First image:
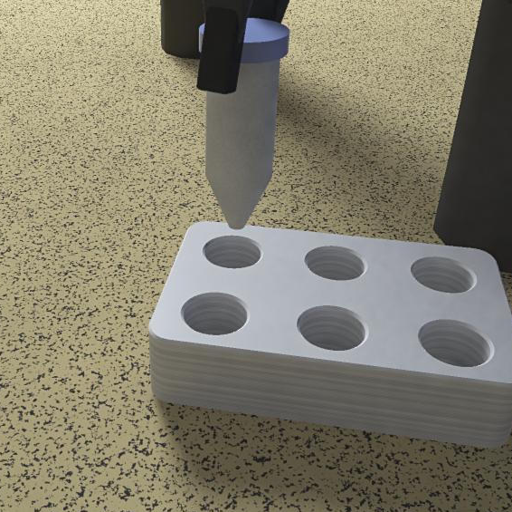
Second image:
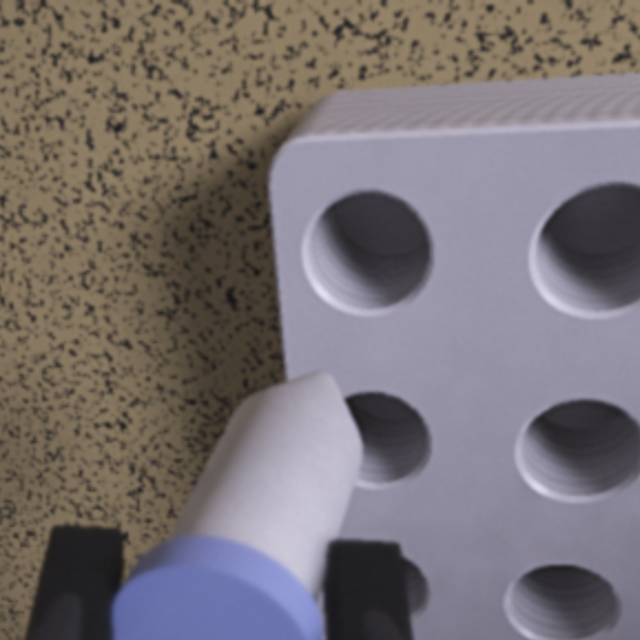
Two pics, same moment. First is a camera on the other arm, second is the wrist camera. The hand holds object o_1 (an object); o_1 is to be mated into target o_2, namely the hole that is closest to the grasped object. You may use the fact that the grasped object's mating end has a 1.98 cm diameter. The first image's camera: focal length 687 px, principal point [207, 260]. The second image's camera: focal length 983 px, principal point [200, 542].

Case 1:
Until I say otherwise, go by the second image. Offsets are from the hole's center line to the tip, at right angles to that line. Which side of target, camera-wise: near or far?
Far.
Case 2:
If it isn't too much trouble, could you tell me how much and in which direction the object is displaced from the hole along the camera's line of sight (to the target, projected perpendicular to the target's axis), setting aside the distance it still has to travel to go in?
6.2 mm away from the camera
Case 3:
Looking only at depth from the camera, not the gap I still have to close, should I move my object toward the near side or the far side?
Toward the near side.
